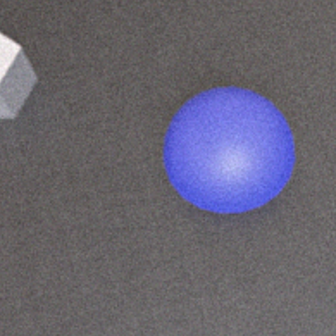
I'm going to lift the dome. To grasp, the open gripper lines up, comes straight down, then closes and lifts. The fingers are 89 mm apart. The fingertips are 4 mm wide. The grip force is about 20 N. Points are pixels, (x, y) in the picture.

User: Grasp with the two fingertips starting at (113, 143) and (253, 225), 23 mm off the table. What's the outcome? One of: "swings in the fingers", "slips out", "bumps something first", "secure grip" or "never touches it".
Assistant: never touches it
